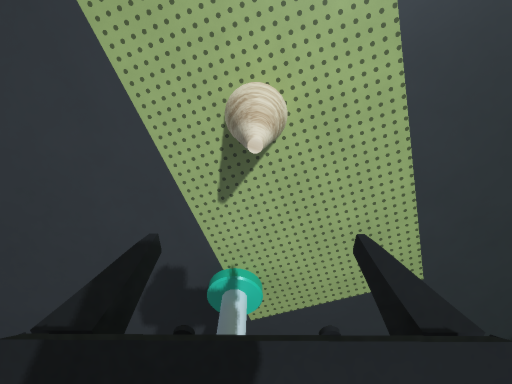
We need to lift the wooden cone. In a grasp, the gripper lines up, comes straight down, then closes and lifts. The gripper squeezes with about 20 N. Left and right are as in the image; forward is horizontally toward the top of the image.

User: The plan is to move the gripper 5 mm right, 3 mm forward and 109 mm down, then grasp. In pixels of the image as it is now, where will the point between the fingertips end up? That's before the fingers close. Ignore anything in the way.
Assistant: (263, 156)

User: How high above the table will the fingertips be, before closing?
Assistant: 111 mm

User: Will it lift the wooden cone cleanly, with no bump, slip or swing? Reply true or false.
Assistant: false

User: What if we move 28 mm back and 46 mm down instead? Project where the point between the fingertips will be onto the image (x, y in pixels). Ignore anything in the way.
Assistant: (257, 233)

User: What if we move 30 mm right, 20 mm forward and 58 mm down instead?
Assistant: (306, 158)
